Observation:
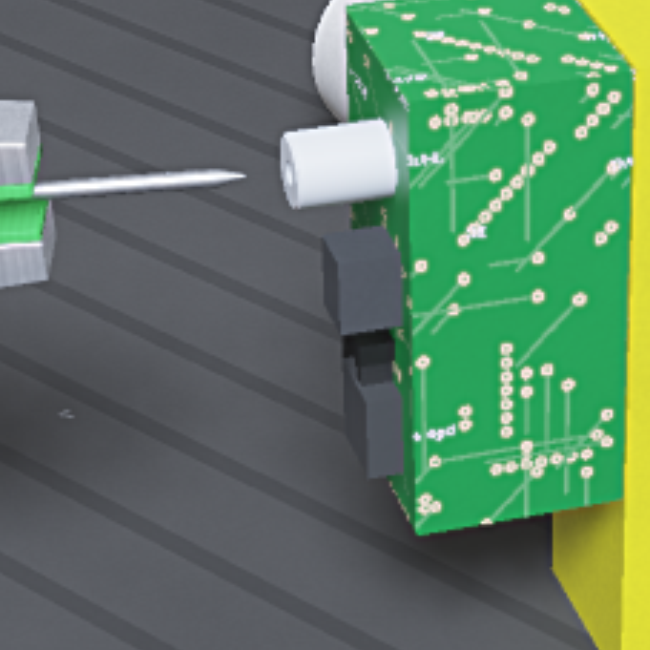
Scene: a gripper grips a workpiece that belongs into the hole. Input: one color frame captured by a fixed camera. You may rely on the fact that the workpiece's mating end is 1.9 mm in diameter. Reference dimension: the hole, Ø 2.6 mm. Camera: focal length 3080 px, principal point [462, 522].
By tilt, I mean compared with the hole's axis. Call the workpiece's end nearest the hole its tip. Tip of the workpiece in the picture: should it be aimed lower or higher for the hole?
higher
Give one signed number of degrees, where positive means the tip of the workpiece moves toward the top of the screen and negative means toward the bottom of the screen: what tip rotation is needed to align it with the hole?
3.9
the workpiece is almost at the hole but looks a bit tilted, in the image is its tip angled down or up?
its tip is angled down.
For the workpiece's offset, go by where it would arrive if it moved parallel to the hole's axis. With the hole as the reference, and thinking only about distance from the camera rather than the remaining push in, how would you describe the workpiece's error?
Closer to the camera than the target
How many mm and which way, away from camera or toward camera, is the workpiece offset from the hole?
3.0 mm toward the camera.
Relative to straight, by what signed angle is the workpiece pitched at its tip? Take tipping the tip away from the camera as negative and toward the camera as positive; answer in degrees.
+15.6°
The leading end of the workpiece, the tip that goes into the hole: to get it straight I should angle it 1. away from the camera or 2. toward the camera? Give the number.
1
